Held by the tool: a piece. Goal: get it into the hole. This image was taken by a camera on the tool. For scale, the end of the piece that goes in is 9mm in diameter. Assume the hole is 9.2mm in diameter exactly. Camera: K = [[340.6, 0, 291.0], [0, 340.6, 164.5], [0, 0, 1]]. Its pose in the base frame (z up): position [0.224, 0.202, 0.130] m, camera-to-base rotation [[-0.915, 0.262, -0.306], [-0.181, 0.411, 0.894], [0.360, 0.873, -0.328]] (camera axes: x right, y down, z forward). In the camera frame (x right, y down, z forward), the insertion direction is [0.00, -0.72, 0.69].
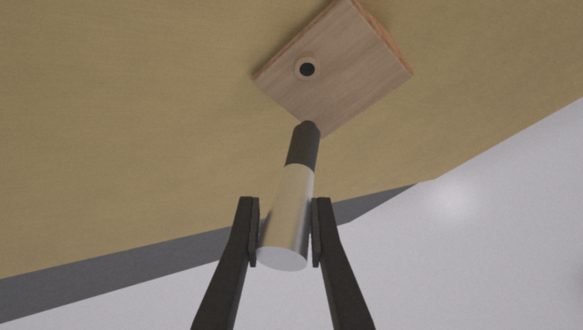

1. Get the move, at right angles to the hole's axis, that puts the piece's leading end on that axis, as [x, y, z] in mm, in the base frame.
[-0.2, -7.5, -2.7]
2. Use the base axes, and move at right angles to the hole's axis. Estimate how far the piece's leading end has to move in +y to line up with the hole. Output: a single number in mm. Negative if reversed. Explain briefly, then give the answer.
Move right ≈ 1.2 mm, along [-0.91, -0.26, 0.32]
Move away from the camera ≈ -7.9 mm, along [-0.12, 0.91, 0.39]
y: 1.2 × -0.26 + -7.9 × 0.91 = -7.5 mm
Final answer: -7.5
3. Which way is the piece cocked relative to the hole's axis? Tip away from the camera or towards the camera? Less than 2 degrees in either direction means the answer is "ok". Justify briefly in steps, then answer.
If it were straight, the piece would be seen about 40° from end-on
It's seen about 44° from end-on
Its rear end leans 44 - 40 = 4° away from the camera, so its tip points towards the camera
Final answer: towards
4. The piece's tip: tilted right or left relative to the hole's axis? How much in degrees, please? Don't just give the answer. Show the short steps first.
Tip at (308,126)
50 mm back along its center line: (291,206)
If it were straight, that would be at (312,203)
The difference has a component of 21.9 px left
At about 2.36 px/mm, that's 21.9 / 2.36 = 9.3 mm
Its rear end leans asin(9.3 / 50) = 11° that way, so its tip points right
Final answer: 11 degrees right
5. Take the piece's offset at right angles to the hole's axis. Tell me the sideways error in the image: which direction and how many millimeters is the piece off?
Left, 1.2 mm
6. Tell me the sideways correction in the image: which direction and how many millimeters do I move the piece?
Right, 1.2 mm
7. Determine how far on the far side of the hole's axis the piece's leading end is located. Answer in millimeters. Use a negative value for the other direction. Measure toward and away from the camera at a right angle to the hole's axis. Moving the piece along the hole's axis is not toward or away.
7.9
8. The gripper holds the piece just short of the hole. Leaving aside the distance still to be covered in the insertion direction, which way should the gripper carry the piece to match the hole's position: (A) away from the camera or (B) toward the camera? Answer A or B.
B
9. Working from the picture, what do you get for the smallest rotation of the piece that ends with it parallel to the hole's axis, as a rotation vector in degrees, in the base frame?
[4, -9, -5]
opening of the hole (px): (307,69)
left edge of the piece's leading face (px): (300,125)
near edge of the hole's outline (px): (306,62)
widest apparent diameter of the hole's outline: 16 px
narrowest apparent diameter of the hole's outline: 14 px
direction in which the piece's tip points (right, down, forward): [0.18, -0.76, 0.63]
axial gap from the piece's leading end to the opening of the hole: 42.3 mm
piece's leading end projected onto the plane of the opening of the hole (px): (305,81)
